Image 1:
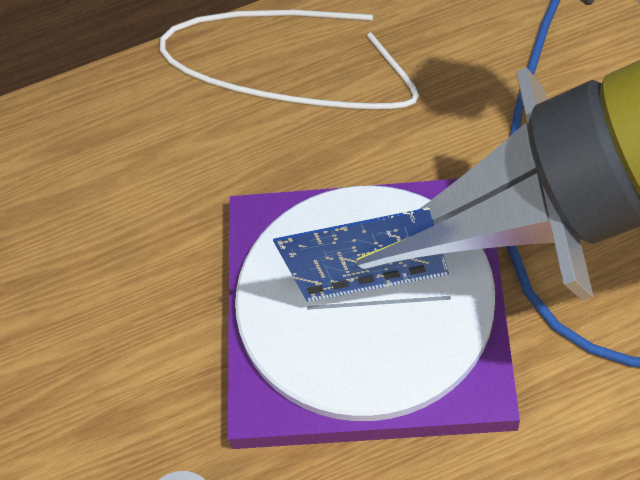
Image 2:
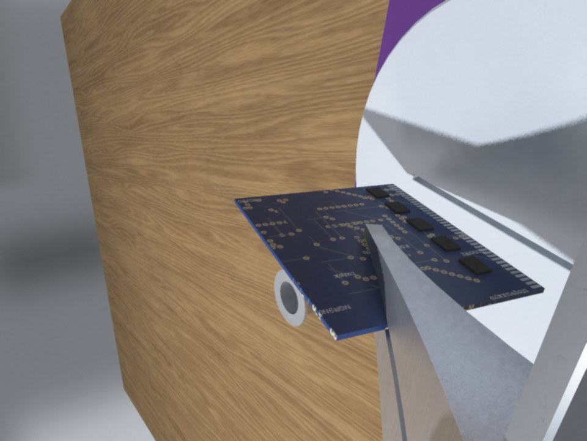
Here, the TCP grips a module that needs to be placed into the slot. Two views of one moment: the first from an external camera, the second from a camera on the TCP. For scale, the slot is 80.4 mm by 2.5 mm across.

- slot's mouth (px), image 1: (378, 302)
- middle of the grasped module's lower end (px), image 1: (377, 287)
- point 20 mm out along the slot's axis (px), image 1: (376, 285)
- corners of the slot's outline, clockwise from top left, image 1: (308, 305), (448, 295), (448, 299), (308, 309)
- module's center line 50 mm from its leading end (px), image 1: (358, 242)
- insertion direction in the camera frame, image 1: [0.08, 0.51, 0.86]
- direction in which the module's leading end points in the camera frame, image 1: [0.24, 0.48, 0.84]
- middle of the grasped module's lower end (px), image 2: (455, 228)
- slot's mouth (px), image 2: (487, 219)
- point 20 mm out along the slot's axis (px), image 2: (451, 229)
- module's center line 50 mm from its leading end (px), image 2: (330, 246)
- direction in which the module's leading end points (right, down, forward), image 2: [0.91, -0.11, 0.40]
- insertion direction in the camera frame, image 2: [0.84, -0.18, 0.52]
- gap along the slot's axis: 17.8 mm
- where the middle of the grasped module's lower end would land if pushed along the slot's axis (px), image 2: (487, 219)
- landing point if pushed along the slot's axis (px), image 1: (378, 302)
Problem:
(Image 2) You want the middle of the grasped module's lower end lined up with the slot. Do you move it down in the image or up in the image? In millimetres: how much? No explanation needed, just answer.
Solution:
0.0 mm
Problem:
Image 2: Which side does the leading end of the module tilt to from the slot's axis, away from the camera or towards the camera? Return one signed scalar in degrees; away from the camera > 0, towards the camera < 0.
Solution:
-7.0
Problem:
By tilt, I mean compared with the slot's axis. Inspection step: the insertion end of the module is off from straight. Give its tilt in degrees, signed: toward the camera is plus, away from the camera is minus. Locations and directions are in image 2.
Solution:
7.0°
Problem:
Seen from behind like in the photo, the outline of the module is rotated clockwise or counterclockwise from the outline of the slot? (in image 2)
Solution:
counterclockwise
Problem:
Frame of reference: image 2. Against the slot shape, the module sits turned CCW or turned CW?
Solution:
CCW
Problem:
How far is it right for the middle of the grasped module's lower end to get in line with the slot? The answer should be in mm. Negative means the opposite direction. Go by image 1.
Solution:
-0.1
